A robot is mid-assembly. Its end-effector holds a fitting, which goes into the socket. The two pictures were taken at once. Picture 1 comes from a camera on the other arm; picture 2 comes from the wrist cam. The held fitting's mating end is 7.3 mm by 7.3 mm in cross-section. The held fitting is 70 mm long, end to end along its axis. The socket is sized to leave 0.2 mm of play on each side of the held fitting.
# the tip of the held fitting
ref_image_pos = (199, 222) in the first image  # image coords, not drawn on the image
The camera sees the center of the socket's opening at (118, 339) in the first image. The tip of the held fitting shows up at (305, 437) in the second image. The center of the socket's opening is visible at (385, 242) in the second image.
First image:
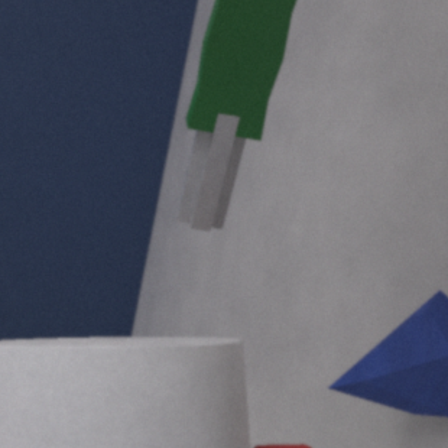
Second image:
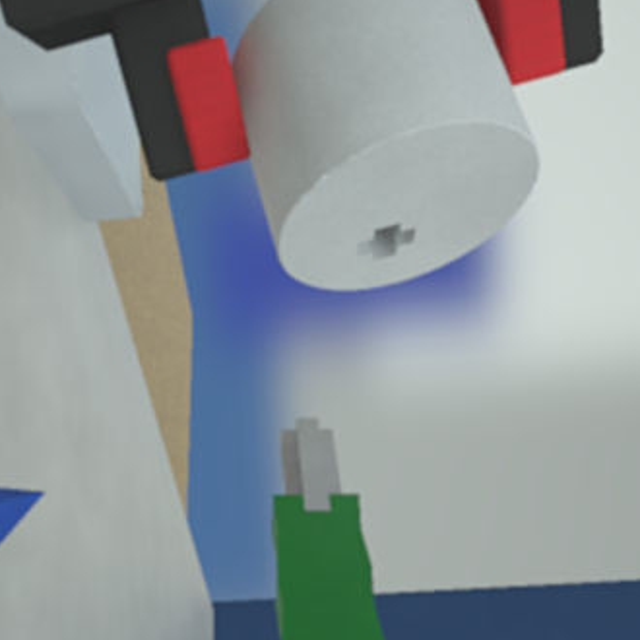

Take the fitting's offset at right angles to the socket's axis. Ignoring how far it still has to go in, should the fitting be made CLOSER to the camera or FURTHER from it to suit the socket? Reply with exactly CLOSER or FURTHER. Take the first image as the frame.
CLOSER

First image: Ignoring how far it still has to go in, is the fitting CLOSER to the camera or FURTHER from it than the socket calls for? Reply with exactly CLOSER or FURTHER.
FURTHER

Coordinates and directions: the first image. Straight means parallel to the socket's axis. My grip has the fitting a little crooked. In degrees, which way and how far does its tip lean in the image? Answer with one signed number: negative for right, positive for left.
14°

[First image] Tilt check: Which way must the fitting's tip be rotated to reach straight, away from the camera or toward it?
The tip must be rotated 31° toward the camera.

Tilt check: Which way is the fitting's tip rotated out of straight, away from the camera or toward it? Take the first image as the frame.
The tip is rotated 31° away from the camera.

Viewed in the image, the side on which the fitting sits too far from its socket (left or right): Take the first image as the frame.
Right

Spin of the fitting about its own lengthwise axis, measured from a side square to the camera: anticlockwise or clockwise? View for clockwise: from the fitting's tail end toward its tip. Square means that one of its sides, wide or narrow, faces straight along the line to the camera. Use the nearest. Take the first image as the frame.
anticlockwise
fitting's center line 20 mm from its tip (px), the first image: (228, 103)
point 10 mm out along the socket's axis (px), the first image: (116, 266)
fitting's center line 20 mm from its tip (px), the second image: (317, 537)
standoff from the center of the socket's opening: 18.4 mm
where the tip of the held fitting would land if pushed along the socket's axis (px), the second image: (274, 325)
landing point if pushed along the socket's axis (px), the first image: (205, 335)

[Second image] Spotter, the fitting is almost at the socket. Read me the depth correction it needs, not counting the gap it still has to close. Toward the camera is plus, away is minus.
+12.9 mm
